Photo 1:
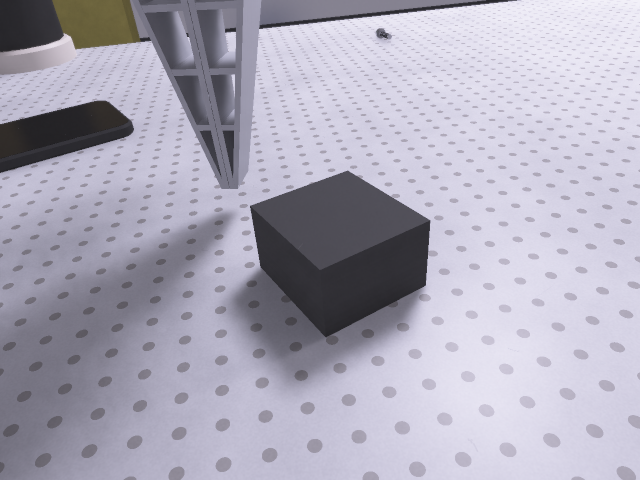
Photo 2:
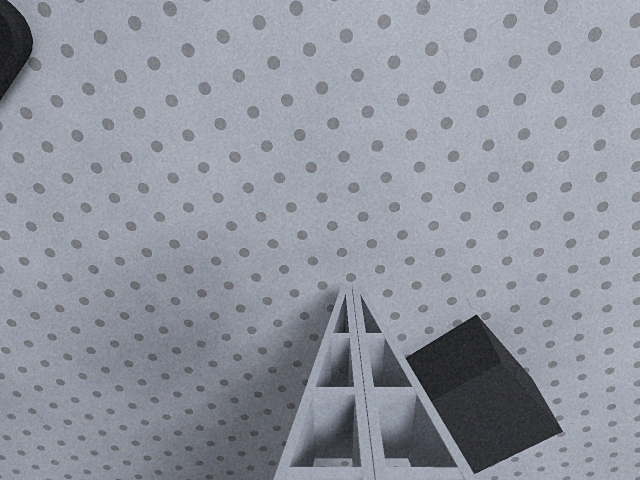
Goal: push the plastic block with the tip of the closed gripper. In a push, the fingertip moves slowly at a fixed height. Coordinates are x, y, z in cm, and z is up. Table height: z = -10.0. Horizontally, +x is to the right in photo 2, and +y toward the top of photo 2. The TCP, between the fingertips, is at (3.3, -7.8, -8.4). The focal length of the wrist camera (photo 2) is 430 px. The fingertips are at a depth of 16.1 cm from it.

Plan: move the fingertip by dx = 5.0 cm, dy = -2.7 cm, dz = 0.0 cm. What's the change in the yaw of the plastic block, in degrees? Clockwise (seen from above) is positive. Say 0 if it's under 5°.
20

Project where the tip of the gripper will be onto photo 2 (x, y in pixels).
(473, 362)

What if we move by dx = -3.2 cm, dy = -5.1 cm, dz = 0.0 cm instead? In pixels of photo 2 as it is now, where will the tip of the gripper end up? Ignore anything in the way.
(273, 403)

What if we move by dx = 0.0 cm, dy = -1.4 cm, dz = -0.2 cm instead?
(349, 333)

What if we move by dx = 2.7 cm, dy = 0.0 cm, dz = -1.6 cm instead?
(414, 283)
